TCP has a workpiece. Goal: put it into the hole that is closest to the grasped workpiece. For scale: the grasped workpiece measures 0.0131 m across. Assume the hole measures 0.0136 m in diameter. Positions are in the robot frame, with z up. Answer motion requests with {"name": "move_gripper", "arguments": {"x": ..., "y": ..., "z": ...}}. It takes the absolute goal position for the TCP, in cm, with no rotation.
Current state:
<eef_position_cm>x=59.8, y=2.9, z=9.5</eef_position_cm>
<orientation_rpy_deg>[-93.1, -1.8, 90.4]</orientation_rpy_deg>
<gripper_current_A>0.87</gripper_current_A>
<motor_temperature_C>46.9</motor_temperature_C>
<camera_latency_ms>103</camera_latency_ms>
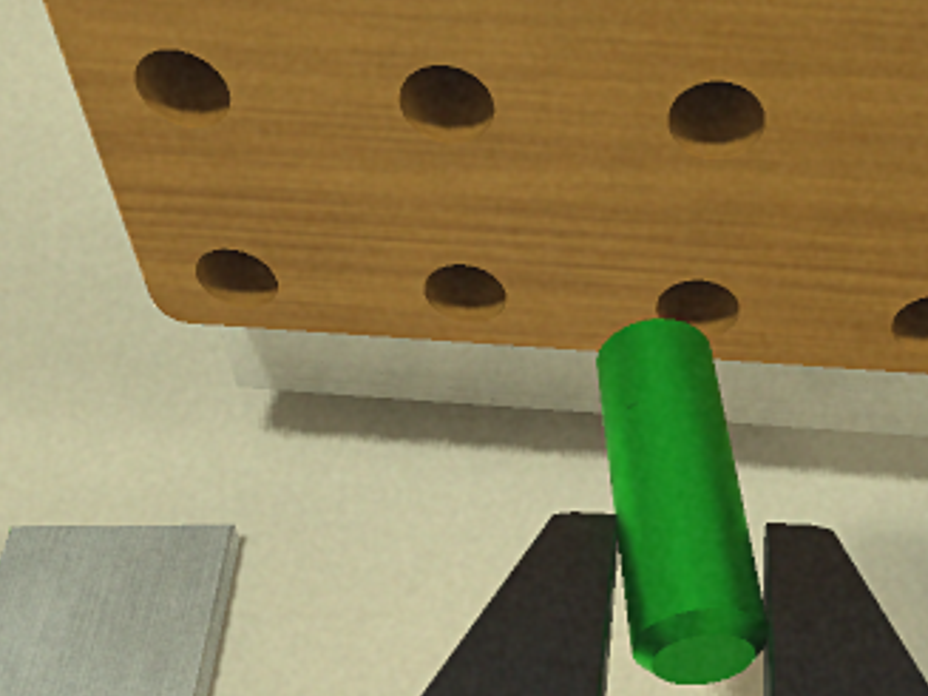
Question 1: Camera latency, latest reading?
103 ms
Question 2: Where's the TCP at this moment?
x=59.8, y=2.9, z=9.5
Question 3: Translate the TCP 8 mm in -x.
{"name": "move_gripper", "arguments": {"x": 59.0, "y": 2.9, "z": 9.5}}
